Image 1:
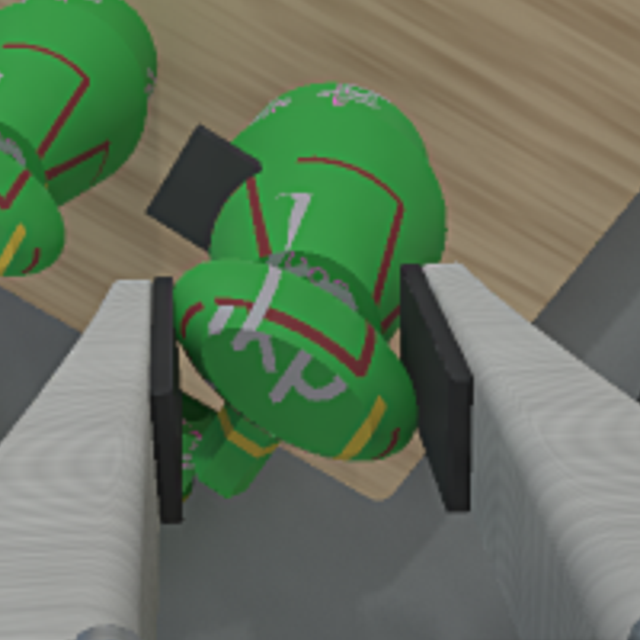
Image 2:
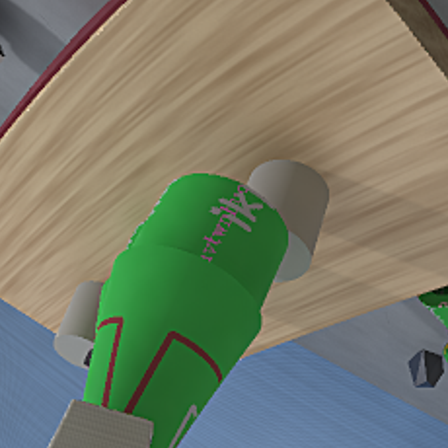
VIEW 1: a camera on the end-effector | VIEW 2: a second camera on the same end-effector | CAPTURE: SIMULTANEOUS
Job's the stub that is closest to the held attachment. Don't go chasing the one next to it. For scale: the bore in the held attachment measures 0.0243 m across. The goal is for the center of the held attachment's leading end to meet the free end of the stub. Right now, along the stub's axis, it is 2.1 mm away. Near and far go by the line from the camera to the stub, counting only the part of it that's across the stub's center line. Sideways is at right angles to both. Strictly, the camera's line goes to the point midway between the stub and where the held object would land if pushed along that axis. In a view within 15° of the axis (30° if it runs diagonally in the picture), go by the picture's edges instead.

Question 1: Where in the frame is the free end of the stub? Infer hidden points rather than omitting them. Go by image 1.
(284, 235)

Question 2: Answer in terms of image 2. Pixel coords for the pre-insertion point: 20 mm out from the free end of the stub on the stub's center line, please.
(247, 314)

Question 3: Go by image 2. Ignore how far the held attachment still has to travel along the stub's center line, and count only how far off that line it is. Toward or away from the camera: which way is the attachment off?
Toward the camera

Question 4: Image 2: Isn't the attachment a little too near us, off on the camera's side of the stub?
Yes

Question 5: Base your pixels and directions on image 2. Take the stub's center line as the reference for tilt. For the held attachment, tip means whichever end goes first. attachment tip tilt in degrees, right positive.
5.3

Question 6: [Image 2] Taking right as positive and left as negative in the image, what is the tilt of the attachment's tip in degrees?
5.3°

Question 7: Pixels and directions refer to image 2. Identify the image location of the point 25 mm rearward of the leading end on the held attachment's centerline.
(184, 302)

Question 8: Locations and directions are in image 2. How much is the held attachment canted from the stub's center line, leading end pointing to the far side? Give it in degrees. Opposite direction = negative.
-3.8

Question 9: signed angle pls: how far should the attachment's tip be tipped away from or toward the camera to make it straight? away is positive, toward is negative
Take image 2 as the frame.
+3.8°

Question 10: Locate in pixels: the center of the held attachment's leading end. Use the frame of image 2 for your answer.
(224, 223)

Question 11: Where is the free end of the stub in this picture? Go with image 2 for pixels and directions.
(267, 253)

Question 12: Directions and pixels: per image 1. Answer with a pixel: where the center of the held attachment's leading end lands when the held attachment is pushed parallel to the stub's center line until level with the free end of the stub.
(331, 171)

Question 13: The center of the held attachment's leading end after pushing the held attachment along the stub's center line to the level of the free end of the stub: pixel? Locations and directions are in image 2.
(226, 217)

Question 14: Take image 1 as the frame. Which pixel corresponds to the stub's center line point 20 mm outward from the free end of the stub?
(279, 287)

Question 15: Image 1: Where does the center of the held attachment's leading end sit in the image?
(331, 175)

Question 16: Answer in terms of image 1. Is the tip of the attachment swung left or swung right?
It's swung right.

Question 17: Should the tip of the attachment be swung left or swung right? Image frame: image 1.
It should be swung left.
